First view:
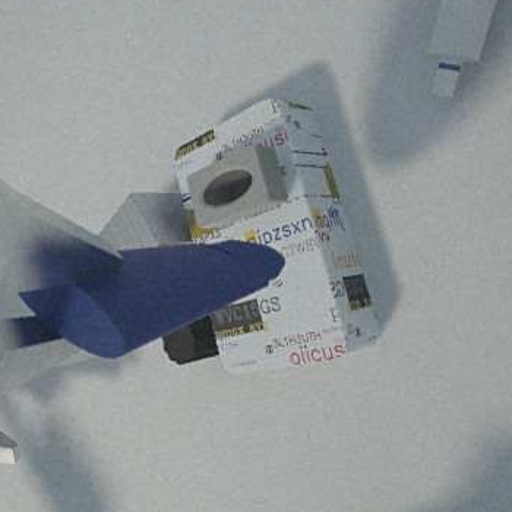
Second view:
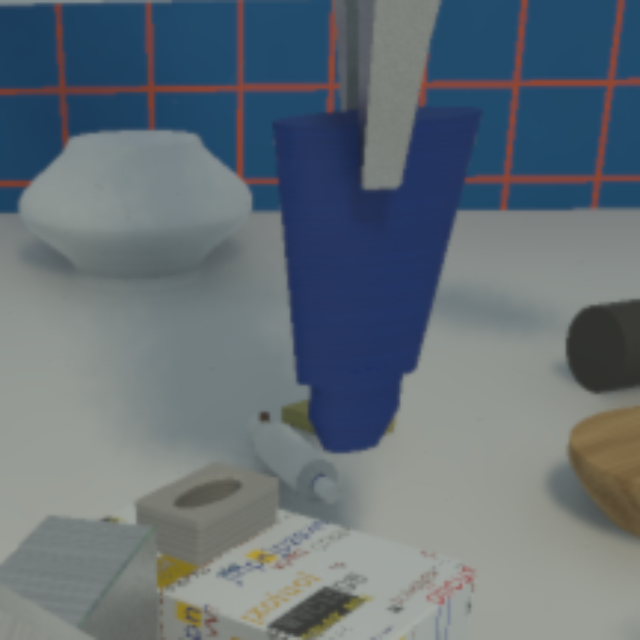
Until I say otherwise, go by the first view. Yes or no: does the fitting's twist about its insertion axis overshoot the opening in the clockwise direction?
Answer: Yes
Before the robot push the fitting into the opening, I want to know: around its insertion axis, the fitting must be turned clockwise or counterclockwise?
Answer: Counterclockwise
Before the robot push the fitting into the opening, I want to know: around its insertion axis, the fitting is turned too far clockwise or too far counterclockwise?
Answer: Too far clockwise
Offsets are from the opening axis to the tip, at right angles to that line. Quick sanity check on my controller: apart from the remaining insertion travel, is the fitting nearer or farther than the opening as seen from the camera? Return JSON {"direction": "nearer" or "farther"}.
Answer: {"direction": "nearer"}
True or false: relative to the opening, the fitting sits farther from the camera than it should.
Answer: False
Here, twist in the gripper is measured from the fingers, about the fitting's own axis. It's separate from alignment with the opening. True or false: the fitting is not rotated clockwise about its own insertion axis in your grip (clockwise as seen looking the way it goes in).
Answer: True
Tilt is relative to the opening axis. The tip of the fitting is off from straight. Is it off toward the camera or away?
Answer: toward
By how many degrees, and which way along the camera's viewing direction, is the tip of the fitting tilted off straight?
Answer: 2° toward the camera
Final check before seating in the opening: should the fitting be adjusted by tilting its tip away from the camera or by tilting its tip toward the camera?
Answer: It should be adjusted by tilting its tip 2° away from the camera.
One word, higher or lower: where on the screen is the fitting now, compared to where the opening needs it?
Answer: lower
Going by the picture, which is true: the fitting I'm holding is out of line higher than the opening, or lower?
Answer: lower
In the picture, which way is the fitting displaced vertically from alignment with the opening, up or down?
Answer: Down
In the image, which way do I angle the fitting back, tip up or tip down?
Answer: Tip down
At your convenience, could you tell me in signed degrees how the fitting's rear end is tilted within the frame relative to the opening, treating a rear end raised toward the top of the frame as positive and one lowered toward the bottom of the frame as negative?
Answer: -5°
